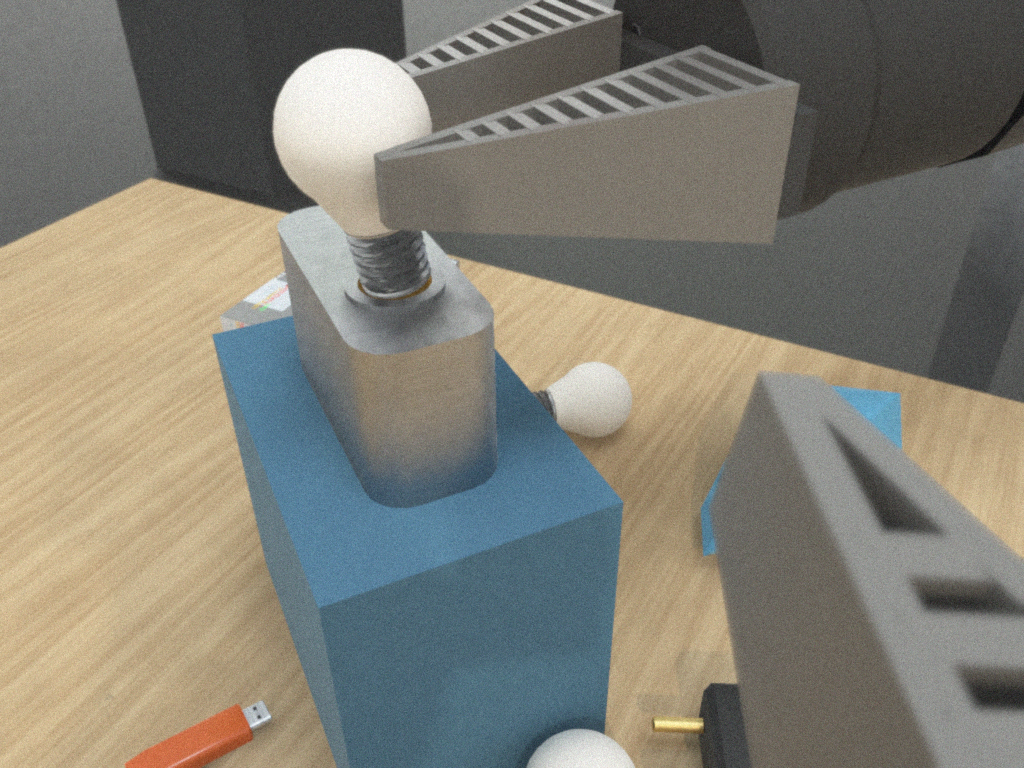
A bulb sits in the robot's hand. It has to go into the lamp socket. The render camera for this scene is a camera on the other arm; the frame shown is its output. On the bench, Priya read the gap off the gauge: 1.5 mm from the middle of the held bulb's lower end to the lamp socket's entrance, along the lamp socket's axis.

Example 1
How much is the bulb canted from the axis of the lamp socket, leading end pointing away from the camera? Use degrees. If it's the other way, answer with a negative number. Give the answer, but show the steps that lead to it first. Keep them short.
If it were straight, the bulb would be seen about 61° from end-on
It's seen about 59° from end-on
Its top leans 61 - 59 = 2° nearer to the camera, so its leading end points further from the camera
Answer: 2
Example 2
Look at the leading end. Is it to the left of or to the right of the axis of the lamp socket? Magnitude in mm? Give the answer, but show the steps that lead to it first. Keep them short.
Leading end at [397, 279], lamp socket at [394, 281]
Gap along the axis ≈ 1.5 mm
Pushed straight in, it lands at [397, 284]
Its miss has a component of 2.6 px to the right
Scale that way ≈ 4.3 px/mm
Offset = 2.6 / 4.3 = 0.6 mm
Answer: Right, 0.6 mm
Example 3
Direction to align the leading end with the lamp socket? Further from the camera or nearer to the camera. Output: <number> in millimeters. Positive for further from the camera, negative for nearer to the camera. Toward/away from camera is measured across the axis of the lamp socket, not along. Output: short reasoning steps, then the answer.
Leading end at [397, 279], lamp socket at [394, 281]
Gap along the axis ≈ 1.5 mm
Pushed straight in, it lands at [397, 284]
Its miss has a component of 4.1 px nearer to the camera
Scale that way ≈ 2.09 px/mm
Offset = 4.1 / 2.09 = 2.0 mm
Answer: 2.0
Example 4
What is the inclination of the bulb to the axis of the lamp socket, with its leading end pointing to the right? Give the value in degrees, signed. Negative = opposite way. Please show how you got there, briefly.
Leading end at [397, 279]
50 mm back along its center line: [335, 70]
If it were straight, that would be at [376, 60]
The difference has a component of 41.7 px to the left
At about 5.07 px/mm, that's 41.7 / 5.07 = 8.2 mm
Its top leans asin(8.2 / 50) = 9° that way, so its leading end points to the right
Answer: 9
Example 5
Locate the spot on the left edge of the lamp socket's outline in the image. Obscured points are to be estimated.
[357, 284]
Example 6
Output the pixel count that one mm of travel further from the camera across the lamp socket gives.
2.1
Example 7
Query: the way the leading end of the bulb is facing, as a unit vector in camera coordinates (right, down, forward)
[0.17, 0.76, 0.63]
